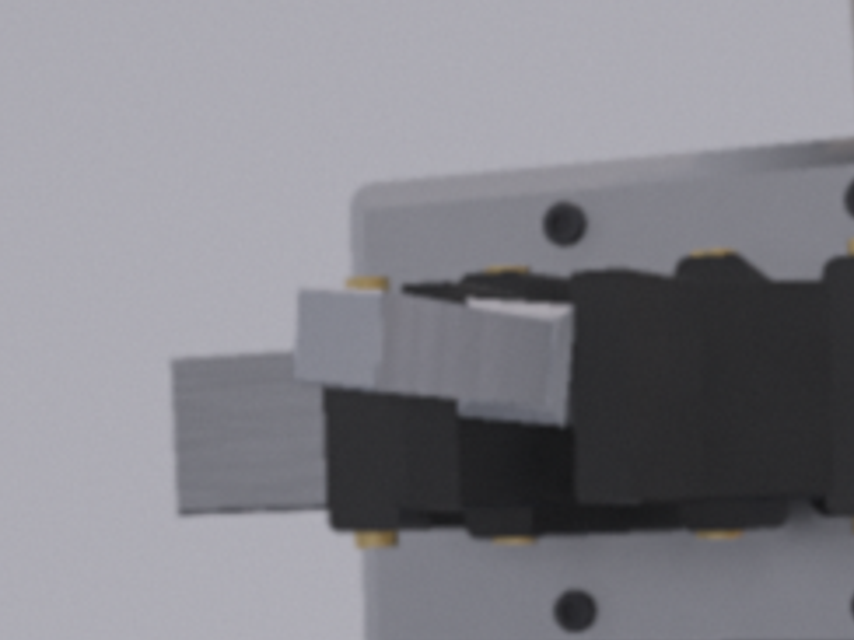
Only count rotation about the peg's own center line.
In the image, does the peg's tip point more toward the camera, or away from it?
toward
